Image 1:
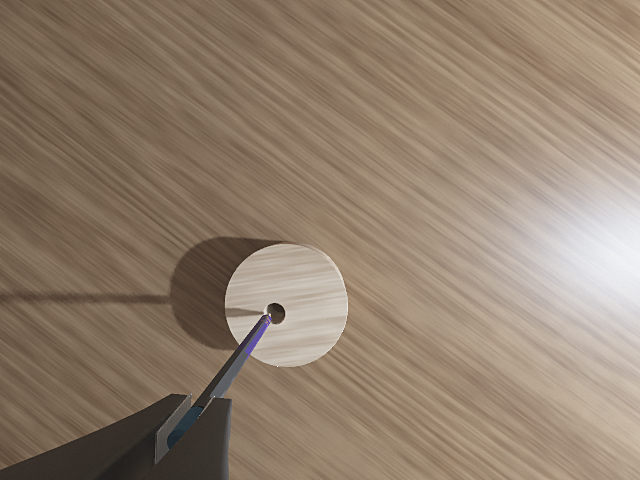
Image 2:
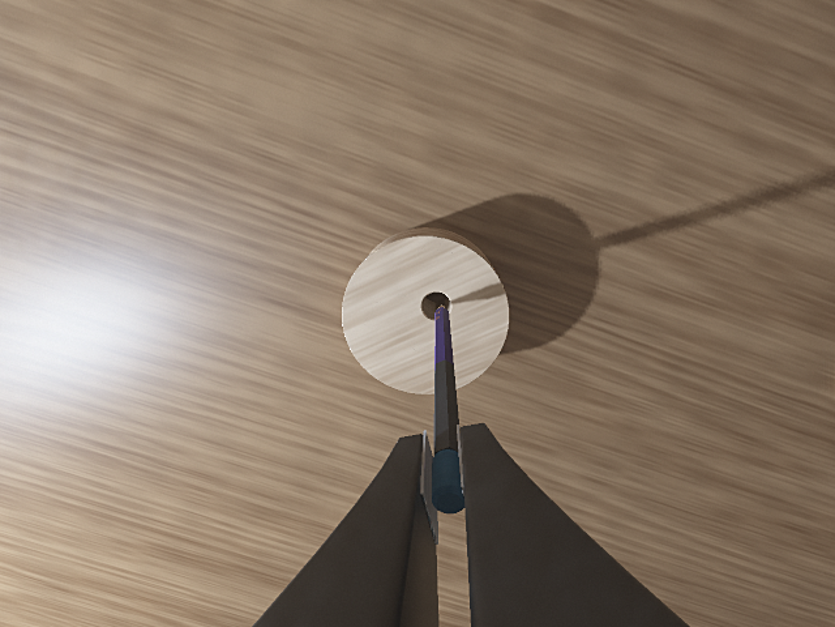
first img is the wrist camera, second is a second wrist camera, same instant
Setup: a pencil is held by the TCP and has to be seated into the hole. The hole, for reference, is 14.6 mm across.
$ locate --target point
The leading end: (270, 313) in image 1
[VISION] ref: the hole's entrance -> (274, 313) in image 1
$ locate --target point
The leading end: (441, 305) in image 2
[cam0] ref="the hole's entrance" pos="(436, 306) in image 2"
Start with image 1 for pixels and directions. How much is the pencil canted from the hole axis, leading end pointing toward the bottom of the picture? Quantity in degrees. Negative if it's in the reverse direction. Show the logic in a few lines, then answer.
Leading end at (270, 313)
50 mm back along its center line: (252, 339)
If it were straight, that would be at (252, 339)
The difference has a component of 0.0 px toward the bottom of the picture
At about 1.87 px/mm, that's 0.0 / 1.87 = 0.0 mm
Its rear end leans asin(0.0 / 50) = 0° that way
Answer: 0
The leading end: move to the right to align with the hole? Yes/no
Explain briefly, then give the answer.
Leading end at (270, 313), hole at (274, 313)
Gap along the axis ≈ 0.2 mm
Pushed straight in, it lands at (270, 313)
Its miss has a component of 3.8 px to the left
Scale that way ≈ 1.44 px/mm
Offset = 3.8 / 1.44 = 2.6 mm
Answer: yes
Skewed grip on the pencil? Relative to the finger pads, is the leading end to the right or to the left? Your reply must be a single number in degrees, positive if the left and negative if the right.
0
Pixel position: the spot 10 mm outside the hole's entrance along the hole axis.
(271, 317)
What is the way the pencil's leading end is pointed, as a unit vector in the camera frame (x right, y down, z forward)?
[0.04, -0.03, 1.00]
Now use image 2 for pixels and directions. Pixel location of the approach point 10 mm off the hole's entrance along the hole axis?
(436, 312)
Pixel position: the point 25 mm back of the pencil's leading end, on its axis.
(442, 322)
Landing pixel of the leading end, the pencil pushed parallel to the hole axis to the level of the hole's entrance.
(441, 305)
